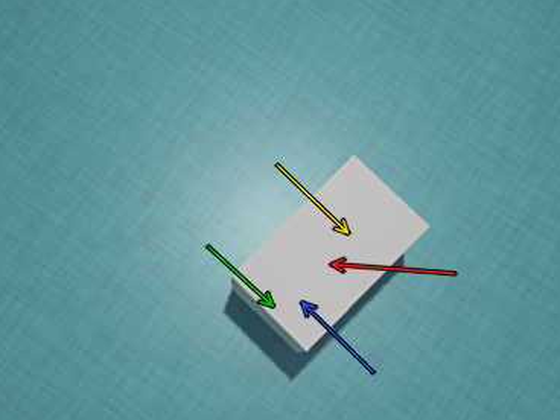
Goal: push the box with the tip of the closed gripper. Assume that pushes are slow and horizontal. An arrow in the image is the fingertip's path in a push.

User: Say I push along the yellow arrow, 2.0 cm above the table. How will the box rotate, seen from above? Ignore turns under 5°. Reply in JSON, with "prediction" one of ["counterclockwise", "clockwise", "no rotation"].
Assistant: {"prediction": "clockwise"}
